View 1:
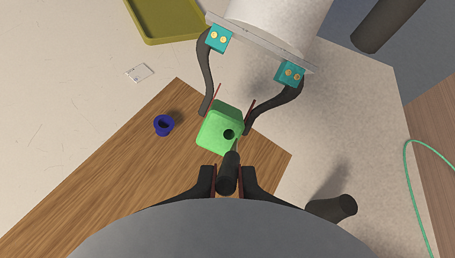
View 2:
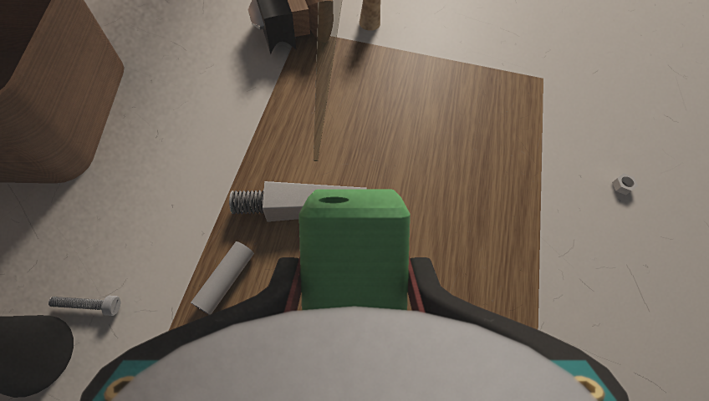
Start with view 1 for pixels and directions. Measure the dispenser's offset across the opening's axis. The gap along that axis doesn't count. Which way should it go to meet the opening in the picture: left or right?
Left
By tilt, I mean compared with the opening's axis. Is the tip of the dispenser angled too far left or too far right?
Too far right
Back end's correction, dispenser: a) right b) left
a
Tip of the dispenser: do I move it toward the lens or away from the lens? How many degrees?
Toward the lens, 6°
